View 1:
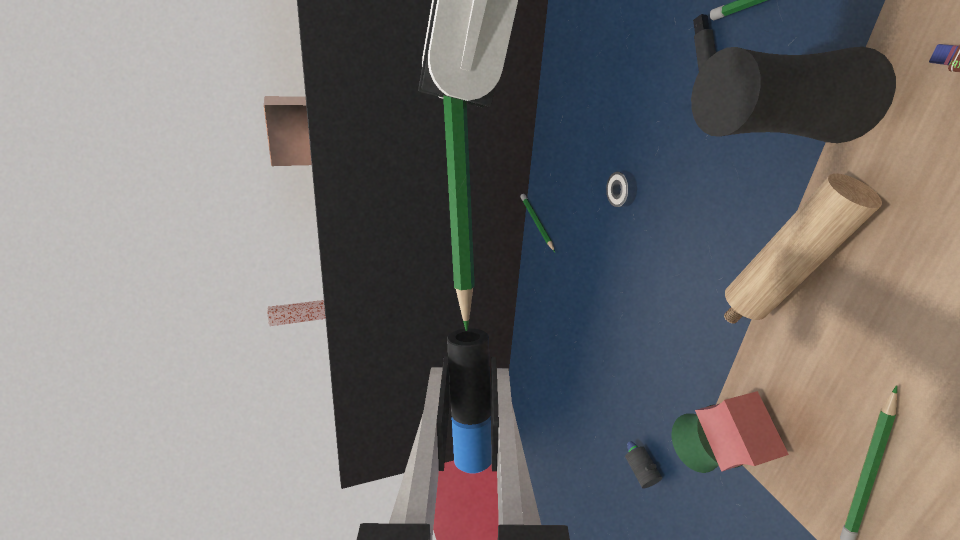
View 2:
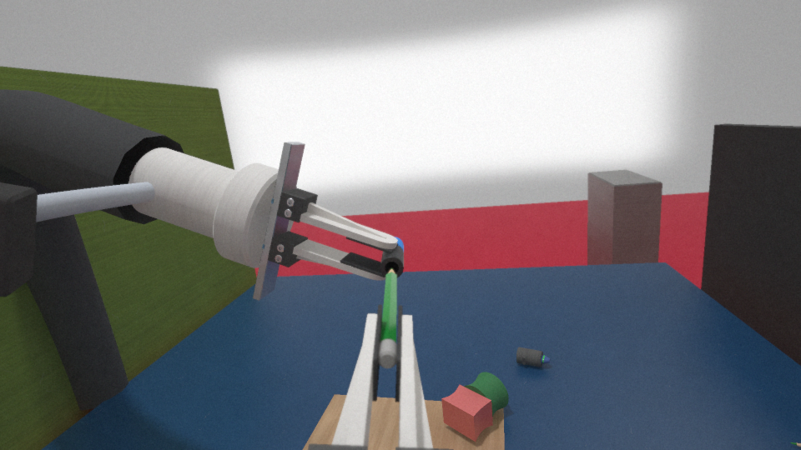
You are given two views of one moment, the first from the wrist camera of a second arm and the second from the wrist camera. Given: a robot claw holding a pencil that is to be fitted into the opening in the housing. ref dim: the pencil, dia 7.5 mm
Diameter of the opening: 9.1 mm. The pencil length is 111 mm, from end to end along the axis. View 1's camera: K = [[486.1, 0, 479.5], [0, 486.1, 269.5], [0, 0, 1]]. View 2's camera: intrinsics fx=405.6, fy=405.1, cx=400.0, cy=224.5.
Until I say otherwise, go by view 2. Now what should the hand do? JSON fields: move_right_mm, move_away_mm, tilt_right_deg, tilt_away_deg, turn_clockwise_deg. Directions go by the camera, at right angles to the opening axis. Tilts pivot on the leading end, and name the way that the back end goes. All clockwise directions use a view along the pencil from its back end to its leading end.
{"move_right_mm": 0.0, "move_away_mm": 0.4, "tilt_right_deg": -1, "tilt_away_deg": 0, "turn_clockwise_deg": 0}

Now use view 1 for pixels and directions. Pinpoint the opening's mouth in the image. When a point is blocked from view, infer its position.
[467, 336]

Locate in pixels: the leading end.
[466, 330]

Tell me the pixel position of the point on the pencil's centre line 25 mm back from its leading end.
[463, 265]

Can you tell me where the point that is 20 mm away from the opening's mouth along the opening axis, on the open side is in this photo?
[465, 285]

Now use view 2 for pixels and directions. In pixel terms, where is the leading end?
[391, 268]

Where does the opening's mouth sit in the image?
[391, 268]

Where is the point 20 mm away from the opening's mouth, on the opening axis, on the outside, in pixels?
[390, 278]

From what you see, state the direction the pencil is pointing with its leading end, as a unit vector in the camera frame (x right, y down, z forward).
[-0.01, -0.21, 0.98]

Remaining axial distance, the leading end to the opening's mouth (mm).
3 mm

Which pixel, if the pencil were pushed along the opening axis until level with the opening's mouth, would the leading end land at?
[391, 267]

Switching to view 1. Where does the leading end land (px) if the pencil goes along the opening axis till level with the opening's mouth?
[466, 336]
